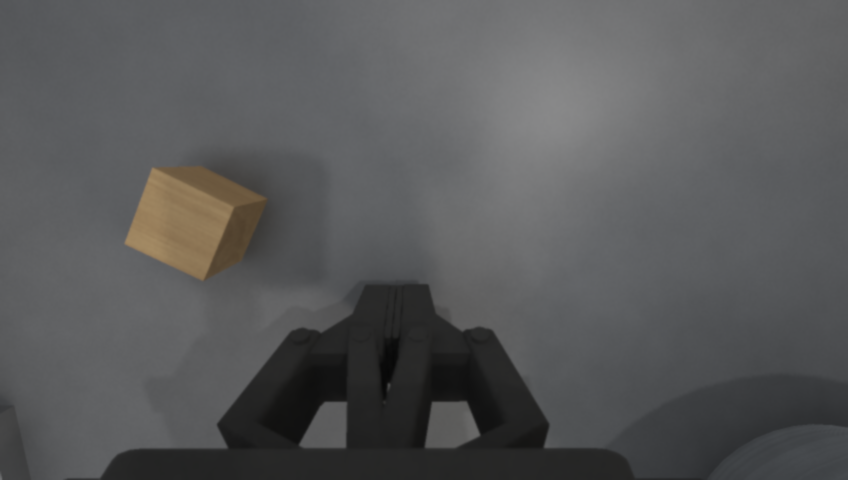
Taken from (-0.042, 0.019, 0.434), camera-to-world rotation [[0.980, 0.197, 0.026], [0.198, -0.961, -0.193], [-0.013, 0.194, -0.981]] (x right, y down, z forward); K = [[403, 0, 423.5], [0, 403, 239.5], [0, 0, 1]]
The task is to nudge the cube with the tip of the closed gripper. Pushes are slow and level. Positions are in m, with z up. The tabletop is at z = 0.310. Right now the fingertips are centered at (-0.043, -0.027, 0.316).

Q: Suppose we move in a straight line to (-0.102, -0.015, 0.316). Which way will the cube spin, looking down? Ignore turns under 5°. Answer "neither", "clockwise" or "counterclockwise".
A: clockwise
